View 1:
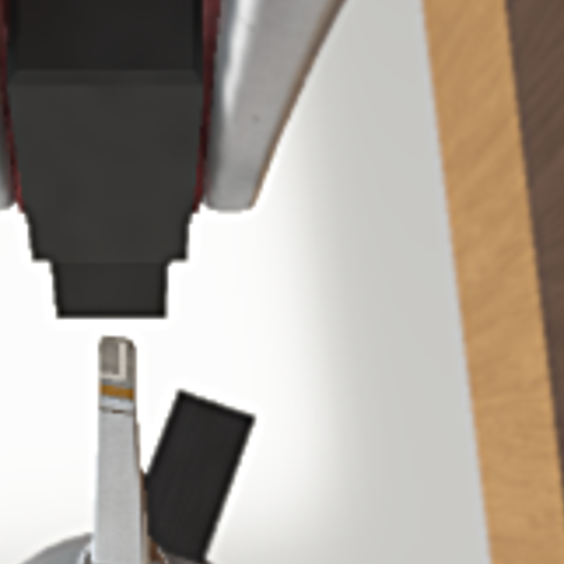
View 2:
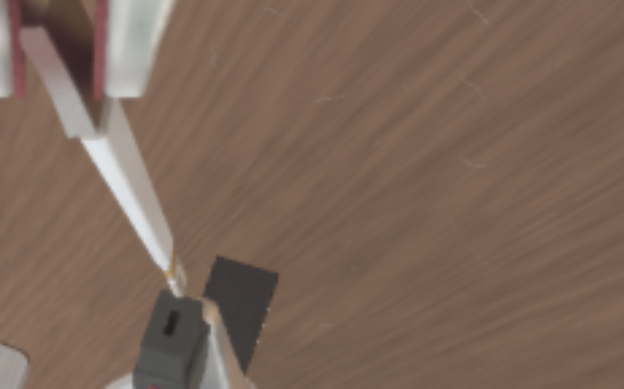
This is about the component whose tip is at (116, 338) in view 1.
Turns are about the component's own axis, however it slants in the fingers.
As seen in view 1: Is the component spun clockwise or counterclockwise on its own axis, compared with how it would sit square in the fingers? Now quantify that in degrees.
Counterclockwise, 10 deg
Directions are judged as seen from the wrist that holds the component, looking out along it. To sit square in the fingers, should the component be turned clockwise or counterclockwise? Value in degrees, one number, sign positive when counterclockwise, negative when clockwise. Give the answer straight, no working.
10
